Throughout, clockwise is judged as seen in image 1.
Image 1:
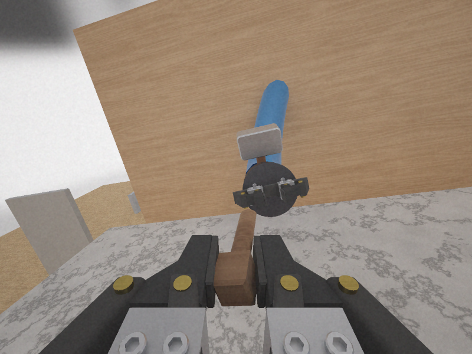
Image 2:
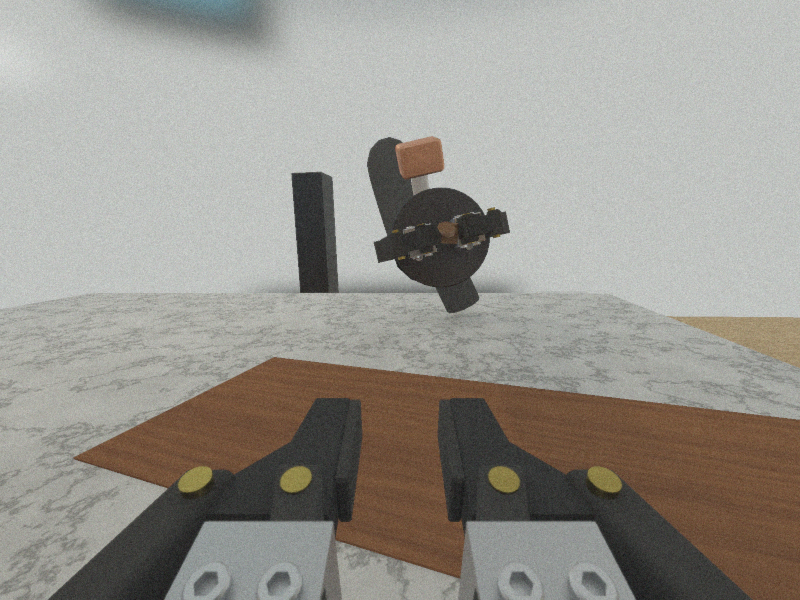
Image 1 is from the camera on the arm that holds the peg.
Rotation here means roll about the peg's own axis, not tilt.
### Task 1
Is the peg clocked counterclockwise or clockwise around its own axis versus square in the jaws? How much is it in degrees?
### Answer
counterclockwise, 16°
